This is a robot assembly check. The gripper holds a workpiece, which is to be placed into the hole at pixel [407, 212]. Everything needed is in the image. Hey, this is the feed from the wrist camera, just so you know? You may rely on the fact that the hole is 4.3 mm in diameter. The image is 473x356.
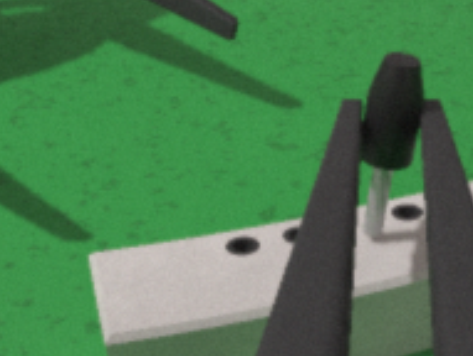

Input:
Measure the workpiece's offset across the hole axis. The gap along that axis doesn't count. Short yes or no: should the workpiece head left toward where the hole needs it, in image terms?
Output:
No
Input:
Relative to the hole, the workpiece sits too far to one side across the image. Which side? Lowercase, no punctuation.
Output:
left
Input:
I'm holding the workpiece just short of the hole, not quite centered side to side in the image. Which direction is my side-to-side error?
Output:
Leftward.
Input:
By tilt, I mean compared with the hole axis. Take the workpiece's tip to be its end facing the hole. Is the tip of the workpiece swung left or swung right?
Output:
It's swung left.
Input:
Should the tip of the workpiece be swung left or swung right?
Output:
It should be swung right.
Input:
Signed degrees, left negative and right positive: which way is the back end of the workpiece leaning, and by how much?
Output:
+9.0°
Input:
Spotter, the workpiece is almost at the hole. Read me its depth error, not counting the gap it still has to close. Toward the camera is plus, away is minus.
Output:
+10.3 mm
